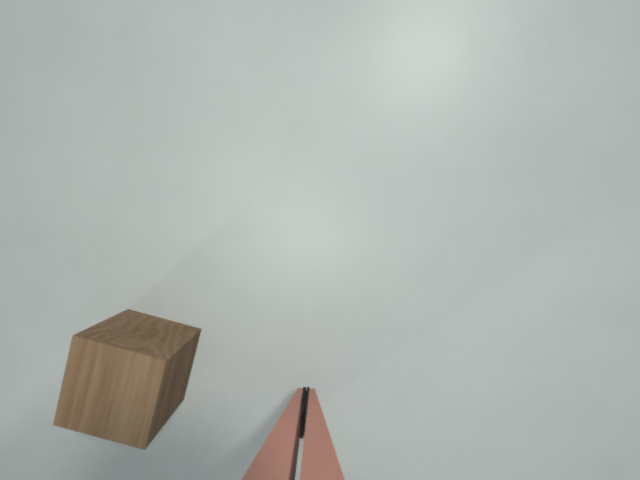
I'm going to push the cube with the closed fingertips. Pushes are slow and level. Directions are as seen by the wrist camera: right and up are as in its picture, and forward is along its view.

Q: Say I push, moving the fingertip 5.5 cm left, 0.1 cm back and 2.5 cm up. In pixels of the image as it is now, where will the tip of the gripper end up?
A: (182, 346)

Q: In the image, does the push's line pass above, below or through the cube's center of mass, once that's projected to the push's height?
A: Above it

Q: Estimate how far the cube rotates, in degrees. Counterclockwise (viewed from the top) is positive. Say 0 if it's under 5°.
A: 18

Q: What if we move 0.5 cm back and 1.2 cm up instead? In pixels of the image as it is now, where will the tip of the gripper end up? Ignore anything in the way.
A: (305, 379)
